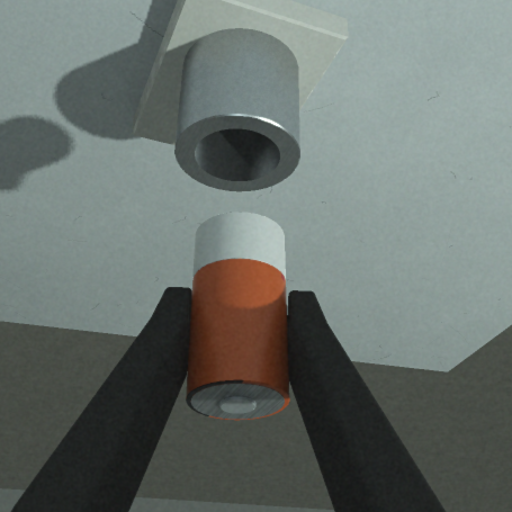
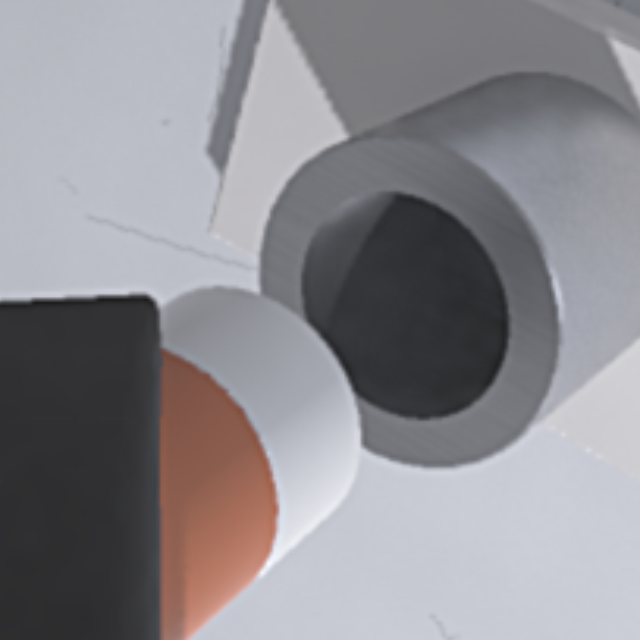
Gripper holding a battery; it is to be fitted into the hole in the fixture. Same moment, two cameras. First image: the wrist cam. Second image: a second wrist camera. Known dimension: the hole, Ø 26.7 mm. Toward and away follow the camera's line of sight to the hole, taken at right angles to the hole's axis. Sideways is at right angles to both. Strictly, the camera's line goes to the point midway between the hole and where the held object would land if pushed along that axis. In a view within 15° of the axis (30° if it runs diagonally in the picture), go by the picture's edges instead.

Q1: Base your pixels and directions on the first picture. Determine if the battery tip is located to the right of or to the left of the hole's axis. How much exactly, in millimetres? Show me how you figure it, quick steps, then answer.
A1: Tip at (239, 237), hole at (237, 156)
Gap along the axis ≈ 28.6 mm
Pushed straight in, it lands at (242, 159)
Its miss has a component of 5.2 px to the right
Scale that way ≈ 3.21 px/mm
Offset = 5.2 / 3.21 = 1.6 mm
Answer: Right, 1.6 mm

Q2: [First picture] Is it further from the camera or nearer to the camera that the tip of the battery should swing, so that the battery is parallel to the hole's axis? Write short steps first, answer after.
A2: Tip at (239, 237)
50 mm back along its center line: (237, 402)
If it were straight, that would be at (233, 406)
The difference has a component of 3.6 px nearer to the camera
At about 1.29 px/mm, that's 3.6 / 1.29 = 2.8 mm
Its rear end leans asin(2.8 / 50) = 3° that way, so its tip points further from the camera
Answer: Nearer

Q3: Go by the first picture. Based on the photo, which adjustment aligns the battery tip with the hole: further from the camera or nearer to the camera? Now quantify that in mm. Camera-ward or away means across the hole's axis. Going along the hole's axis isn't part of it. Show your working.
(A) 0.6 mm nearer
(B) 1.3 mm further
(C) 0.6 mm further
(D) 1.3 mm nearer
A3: The first picture: tip at (239, 237), hole at (237, 156)
The second picture: tip at (245, 410), hole at (401, 308)
Let g be the gap along the axis, d the offset away from the first picture's camera, and s the offset to the right in the first picture
s ≈ 1.6 mm
In the first picture it looks 23.4 mm out along the axis: 0.79 g + 0.61 d = 23.4
In the second picture it looks 0.5 mm across the axis (down is positive): -0.6 d + 0.8 s = 0.5
Solving: g = 28.6 mm, d = 1.3 mm
Answer: D

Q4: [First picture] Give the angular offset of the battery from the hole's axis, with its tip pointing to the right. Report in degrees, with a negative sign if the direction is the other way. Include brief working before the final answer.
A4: Tip at (239, 237)
50 mm back along its center line: (237, 402)
If it were straight, that would be at (233, 406)
The difference has a component of 3.7 px to the right
At about 3.98 px/mm, that's 3.7 / 3.98 = 0.9 mm
Its rear end leans asin(0.9 / 50) = 1° that way, so its tip points to the left
Answer: -1

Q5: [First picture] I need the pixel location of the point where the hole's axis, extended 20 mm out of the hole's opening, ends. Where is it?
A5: (235, 210)

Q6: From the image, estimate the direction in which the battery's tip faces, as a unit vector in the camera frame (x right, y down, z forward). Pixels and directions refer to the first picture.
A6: [-0.02, -0.81, 0.59]

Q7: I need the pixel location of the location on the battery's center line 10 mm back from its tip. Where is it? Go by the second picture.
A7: (189, 451)

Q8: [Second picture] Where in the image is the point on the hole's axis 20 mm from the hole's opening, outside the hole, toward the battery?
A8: (303, 368)

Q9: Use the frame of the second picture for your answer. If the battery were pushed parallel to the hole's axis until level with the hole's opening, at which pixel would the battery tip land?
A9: (391, 319)

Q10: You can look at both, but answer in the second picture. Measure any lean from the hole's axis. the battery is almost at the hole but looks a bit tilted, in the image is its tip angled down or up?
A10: its tip is angled up.
